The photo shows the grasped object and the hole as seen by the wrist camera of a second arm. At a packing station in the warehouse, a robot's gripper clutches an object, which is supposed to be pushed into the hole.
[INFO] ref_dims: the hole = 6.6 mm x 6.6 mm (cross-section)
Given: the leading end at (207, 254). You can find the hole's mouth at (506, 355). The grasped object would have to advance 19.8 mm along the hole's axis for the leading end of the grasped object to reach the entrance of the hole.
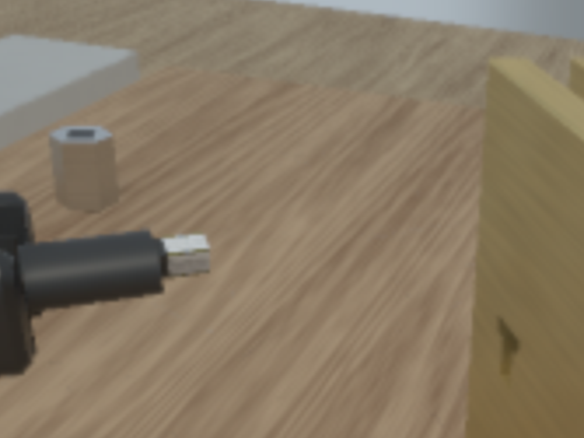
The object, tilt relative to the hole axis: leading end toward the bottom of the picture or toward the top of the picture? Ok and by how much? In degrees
5 degrees up
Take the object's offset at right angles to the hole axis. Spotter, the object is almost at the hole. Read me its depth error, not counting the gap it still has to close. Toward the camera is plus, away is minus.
-113.4 mm
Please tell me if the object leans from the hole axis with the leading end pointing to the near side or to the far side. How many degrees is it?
3 degrees to the far side
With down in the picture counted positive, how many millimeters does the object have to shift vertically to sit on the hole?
16.4 mm
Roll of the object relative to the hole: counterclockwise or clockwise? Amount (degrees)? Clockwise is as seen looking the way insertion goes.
Can't tell exactly from this view: somewhere between 33 degrees clockwise and 11 degrees counterclockwise. I'd look again from closer, or from another side.
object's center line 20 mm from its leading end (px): (96, 269)
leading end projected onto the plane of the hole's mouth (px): (312, 249)
